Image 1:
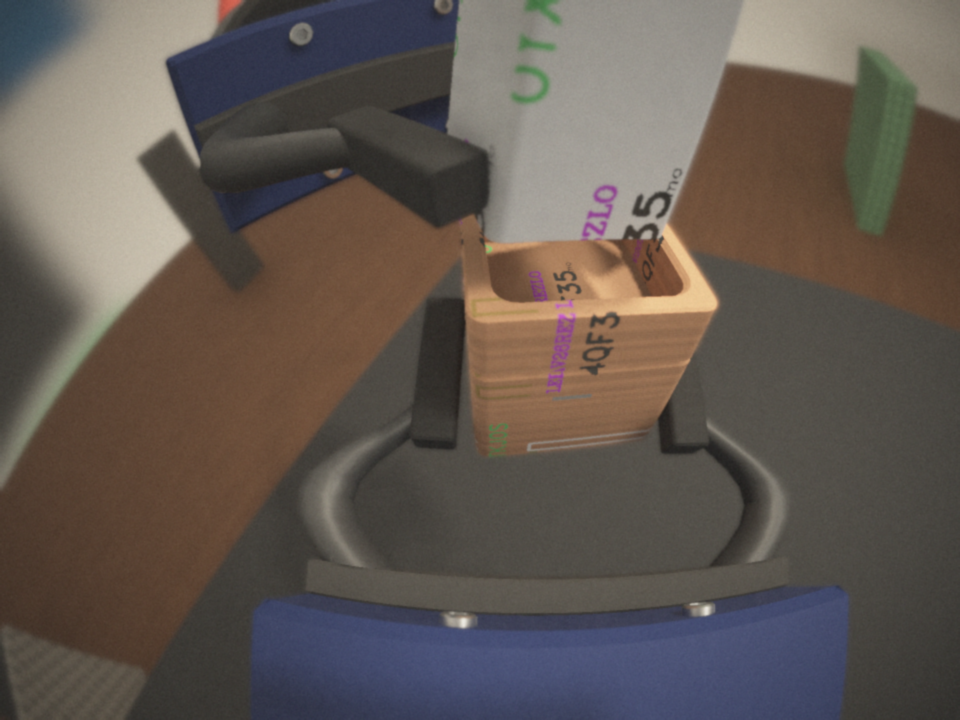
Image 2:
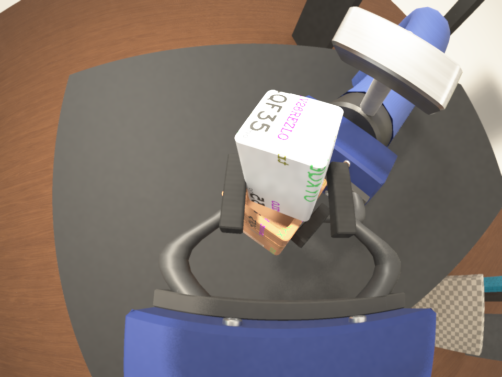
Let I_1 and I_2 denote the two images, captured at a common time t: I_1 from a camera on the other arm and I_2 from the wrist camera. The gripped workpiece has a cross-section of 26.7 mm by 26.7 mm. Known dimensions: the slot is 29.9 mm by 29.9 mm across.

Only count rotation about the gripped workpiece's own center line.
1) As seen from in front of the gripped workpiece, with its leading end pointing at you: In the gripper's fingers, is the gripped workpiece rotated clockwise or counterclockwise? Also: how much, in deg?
22.9 degrees counterclockwise
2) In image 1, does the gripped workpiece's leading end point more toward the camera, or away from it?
away
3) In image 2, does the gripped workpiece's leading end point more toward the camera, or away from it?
away
